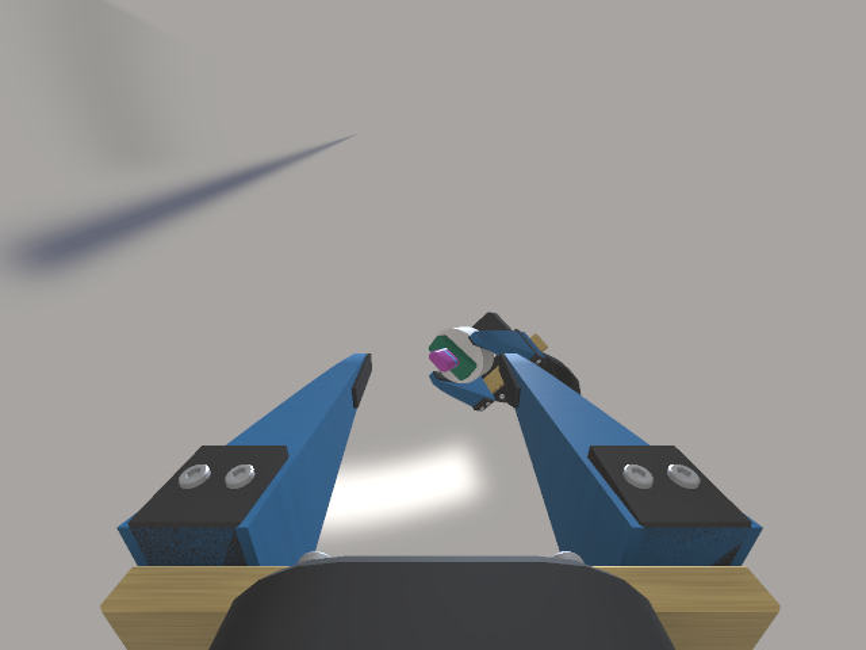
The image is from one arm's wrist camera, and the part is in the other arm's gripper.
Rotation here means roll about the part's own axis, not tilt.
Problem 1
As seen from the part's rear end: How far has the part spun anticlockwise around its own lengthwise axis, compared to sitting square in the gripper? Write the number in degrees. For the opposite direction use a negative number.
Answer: -7

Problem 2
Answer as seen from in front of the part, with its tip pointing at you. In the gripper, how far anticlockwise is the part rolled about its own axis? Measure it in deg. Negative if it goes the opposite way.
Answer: 7

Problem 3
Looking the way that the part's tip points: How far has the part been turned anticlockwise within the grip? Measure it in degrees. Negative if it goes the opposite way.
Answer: -7

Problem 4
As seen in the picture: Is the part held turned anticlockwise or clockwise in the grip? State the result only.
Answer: Anticlockwise
